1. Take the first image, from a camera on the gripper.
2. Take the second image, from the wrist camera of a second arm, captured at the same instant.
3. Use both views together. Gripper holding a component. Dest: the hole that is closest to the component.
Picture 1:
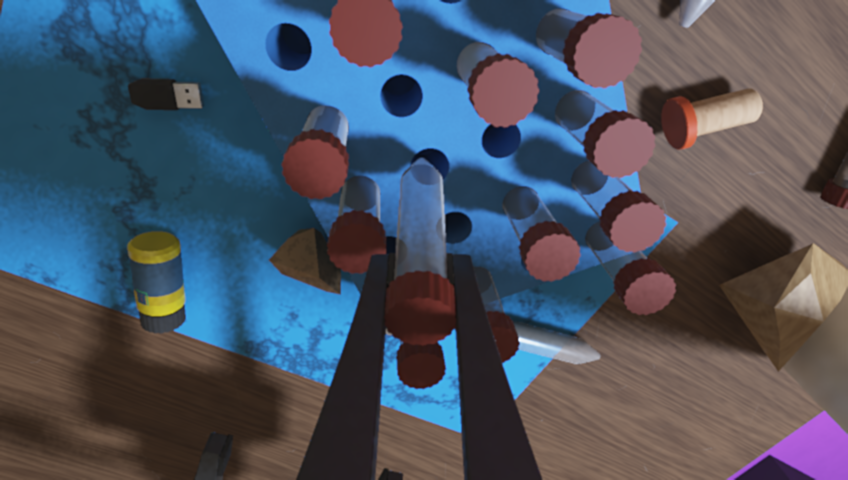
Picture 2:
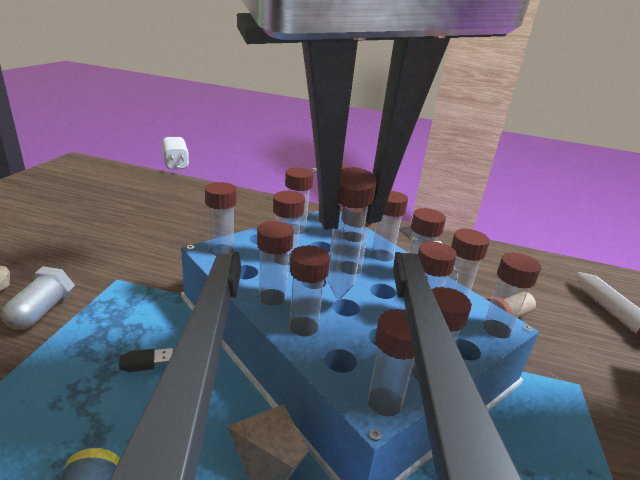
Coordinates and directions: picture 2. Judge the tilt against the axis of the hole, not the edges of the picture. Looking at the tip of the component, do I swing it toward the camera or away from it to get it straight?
Toward
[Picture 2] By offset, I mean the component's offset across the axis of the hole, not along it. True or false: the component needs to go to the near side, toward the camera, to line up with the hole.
True
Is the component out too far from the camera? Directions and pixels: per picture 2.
Yes
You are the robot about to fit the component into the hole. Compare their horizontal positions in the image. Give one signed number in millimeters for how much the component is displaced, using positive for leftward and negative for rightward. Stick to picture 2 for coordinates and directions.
+5.9 mm
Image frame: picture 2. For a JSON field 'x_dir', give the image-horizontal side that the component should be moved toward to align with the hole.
right
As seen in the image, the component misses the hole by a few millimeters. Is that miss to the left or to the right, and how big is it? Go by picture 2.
To the left, 5.9 mm
